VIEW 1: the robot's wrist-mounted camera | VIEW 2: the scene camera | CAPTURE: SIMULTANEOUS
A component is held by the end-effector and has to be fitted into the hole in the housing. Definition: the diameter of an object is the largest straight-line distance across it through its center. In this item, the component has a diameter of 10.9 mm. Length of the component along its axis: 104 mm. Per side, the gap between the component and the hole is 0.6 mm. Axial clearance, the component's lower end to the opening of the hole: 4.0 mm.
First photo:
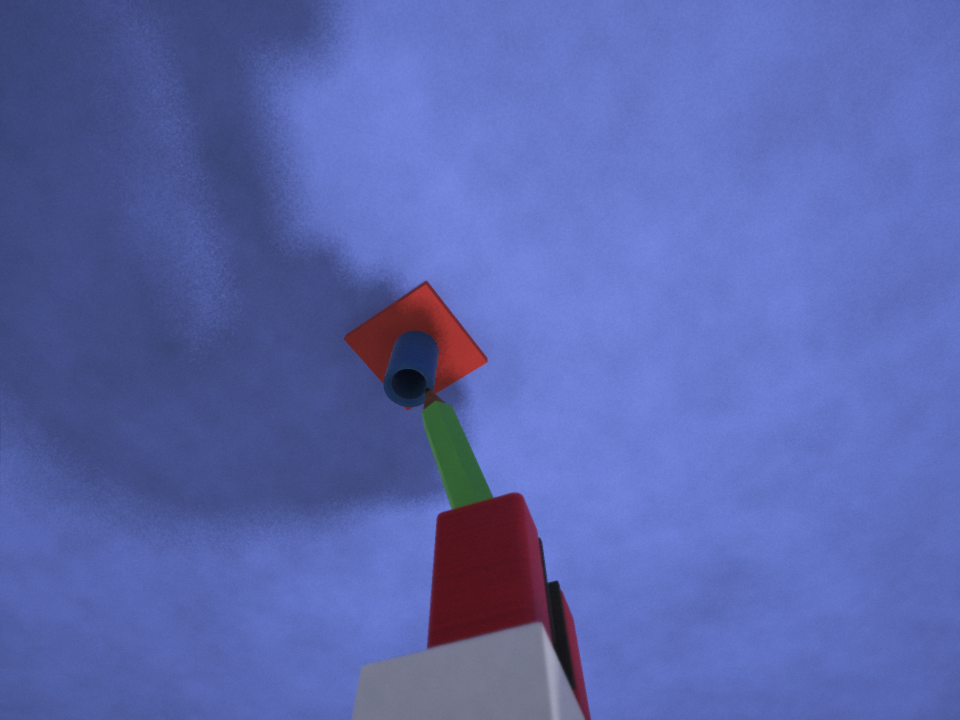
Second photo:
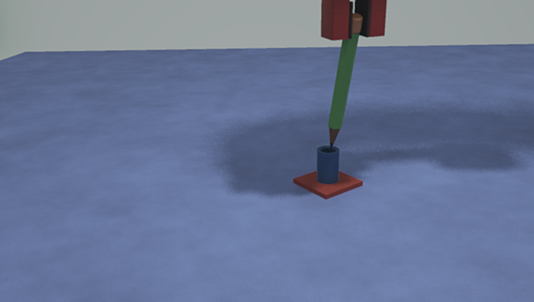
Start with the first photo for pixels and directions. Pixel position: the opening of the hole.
(408, 385)

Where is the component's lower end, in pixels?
(427, 388)

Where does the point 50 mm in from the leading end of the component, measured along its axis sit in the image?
(458, 468)

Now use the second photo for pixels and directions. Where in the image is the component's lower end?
(331, 147)

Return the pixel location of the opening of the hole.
(328, 149)

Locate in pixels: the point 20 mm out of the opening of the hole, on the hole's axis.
(328, 124)

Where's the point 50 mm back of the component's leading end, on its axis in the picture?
(341, 89)

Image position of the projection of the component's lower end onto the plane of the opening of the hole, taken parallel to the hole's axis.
(331, 152)

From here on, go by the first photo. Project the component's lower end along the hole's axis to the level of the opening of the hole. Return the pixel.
(428, 382)

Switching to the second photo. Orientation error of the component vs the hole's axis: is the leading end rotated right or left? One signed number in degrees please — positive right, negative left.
-7

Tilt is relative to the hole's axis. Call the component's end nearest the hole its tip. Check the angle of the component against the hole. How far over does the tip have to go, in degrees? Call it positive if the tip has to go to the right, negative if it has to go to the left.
+7°

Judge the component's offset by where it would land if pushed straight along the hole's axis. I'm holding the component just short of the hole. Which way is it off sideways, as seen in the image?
Right.

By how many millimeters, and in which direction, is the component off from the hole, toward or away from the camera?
6.6 mm toward the camera

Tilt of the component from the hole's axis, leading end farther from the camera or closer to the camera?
farther

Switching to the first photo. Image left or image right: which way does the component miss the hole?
Image right
